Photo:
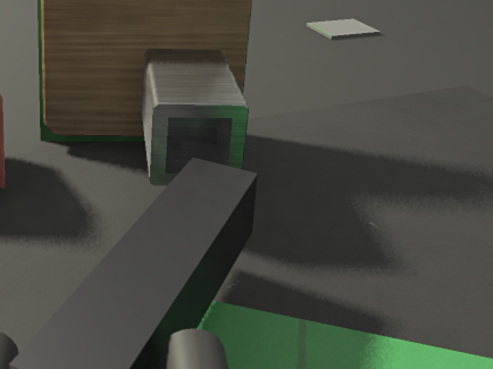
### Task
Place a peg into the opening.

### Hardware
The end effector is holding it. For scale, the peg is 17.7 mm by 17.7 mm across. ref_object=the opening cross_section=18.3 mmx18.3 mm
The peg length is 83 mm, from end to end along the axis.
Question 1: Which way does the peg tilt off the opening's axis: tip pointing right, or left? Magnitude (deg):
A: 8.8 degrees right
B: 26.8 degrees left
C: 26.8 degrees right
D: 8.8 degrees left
C
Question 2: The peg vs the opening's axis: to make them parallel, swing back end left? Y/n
no
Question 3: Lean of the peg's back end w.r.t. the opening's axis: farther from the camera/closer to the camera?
closer
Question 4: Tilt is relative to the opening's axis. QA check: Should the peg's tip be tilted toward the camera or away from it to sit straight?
The tip should be tilted 10.6° toward the camera.
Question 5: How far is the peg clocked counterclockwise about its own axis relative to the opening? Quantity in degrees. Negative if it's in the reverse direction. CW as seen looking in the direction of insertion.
0.9
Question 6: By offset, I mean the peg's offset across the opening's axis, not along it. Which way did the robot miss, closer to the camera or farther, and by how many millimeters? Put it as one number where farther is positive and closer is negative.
+5.8 mm
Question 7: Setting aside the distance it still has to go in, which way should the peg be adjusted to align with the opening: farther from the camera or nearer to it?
Nearer
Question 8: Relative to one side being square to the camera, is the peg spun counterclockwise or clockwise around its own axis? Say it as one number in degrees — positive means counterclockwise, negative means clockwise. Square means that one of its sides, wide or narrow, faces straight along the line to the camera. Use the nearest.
26.2
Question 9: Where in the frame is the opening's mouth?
(198, 146)
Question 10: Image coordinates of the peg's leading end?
(222, 193)
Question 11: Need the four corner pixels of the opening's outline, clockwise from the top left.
(168, 117), (232, 118), (227, 174), (165, 173)
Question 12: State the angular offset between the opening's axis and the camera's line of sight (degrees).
29.7
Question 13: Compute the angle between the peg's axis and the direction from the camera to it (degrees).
34.6
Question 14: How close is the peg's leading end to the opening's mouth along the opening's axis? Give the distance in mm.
17.5 mm
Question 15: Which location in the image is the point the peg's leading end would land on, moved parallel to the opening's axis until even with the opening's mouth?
(213, 160)
